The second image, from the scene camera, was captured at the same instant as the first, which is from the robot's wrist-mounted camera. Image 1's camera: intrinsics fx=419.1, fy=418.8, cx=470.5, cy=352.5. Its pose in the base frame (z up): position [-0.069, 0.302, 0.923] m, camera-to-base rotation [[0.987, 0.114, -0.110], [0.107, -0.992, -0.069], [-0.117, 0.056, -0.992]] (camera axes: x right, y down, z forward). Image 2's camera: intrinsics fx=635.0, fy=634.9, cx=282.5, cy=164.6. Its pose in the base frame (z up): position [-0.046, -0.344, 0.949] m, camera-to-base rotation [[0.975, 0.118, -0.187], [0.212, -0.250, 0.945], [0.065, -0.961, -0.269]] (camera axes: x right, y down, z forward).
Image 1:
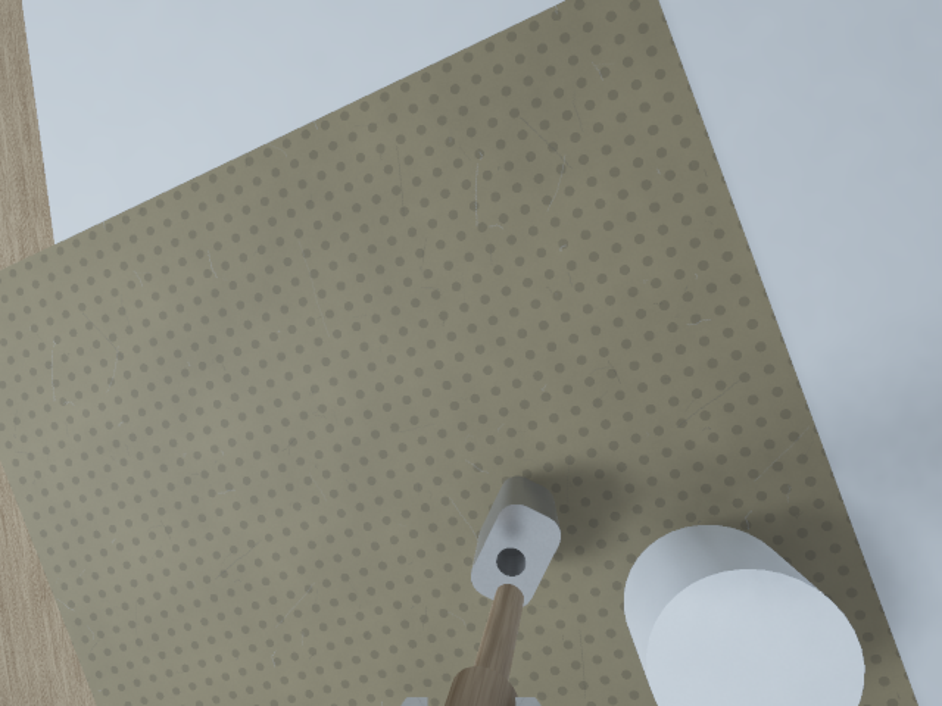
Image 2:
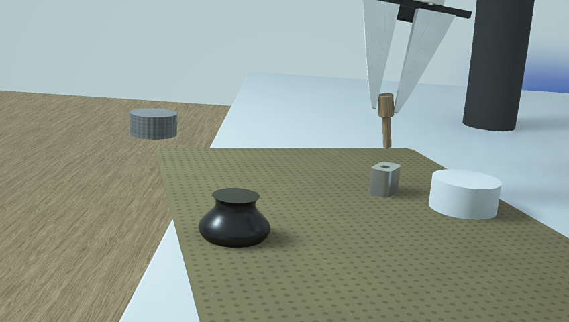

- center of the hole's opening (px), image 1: x=511, y=562
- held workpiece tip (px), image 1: x=509, y=597
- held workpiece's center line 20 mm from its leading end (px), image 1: x=494, y=659
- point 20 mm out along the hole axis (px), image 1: x=509, y=604
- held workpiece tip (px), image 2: x=387, y=146
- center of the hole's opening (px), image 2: x=385, y=166
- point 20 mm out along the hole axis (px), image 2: x=387, y=145
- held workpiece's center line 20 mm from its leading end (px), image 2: x=386, y=125
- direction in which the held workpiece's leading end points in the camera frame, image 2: [0.09, 0.94, 0.32]
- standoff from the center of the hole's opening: 19 mm
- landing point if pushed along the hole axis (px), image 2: x=385, y=166
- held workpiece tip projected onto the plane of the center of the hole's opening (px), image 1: x=511, y=558
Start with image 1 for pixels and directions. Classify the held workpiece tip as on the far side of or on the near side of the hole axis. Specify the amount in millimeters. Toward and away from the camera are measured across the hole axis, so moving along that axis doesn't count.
near side, 1 mm
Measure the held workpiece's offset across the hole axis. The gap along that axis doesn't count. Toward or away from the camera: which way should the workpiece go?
Away from the camera
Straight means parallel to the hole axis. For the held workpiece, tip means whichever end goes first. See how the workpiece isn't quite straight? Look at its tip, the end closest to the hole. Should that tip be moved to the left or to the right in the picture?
Left
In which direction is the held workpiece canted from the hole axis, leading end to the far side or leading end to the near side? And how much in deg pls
near side, 4.3 deg
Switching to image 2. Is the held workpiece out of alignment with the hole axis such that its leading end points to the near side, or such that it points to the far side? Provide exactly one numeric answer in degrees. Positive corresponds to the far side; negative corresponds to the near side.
+4.6
